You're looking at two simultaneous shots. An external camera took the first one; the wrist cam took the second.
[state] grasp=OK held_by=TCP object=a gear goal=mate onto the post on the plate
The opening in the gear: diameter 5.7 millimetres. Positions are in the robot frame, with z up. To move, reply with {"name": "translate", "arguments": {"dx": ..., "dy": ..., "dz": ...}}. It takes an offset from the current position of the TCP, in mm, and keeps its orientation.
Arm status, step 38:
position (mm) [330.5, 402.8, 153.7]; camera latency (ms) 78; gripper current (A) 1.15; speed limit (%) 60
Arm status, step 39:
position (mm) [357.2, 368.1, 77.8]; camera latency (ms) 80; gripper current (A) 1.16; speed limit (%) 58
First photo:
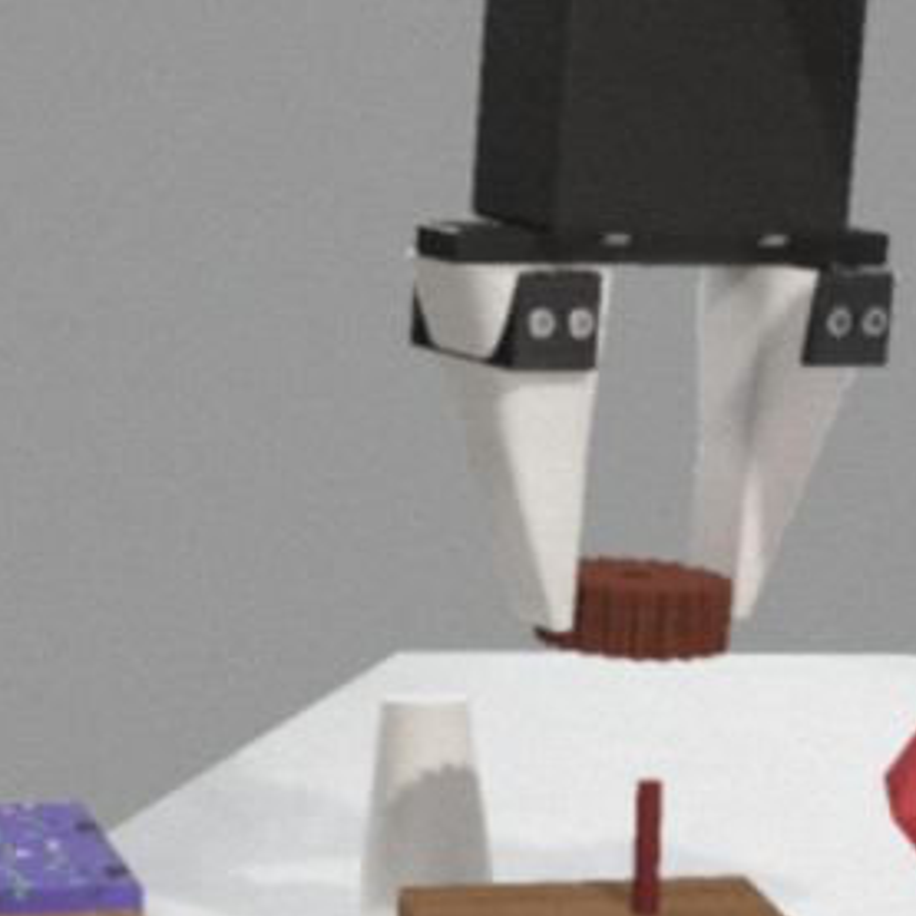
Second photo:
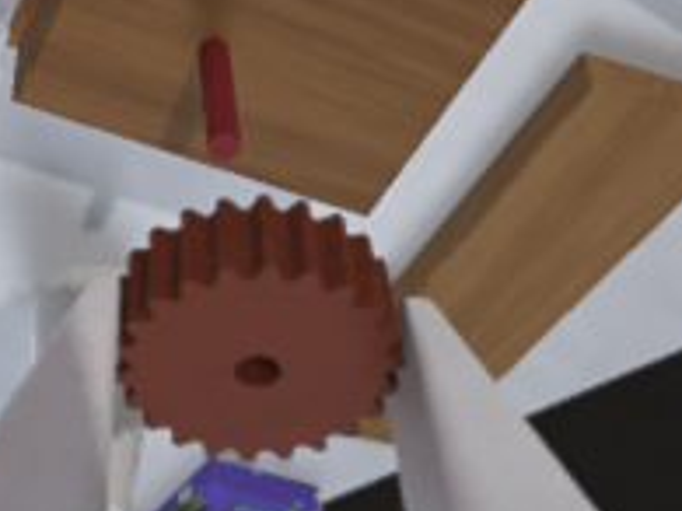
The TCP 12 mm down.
{"name": "translate", "arguments": {"dx": 0.0, "dy": 0.0, "dz": -12.0}}
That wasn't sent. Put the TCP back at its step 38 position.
{"name": "translate", "arguments": {"dx": -26.7, "dy": 34.7, "dz": 75.9}}
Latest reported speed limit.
58%
